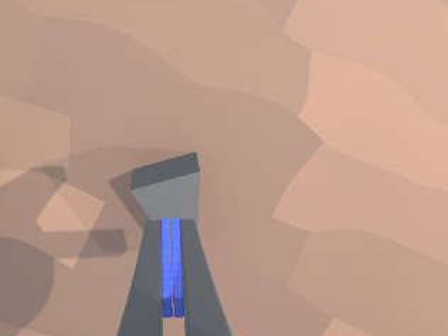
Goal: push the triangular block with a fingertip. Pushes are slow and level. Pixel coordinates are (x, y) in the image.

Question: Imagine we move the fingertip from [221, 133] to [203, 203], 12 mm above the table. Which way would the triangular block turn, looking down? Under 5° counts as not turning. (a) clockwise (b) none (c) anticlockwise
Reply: b
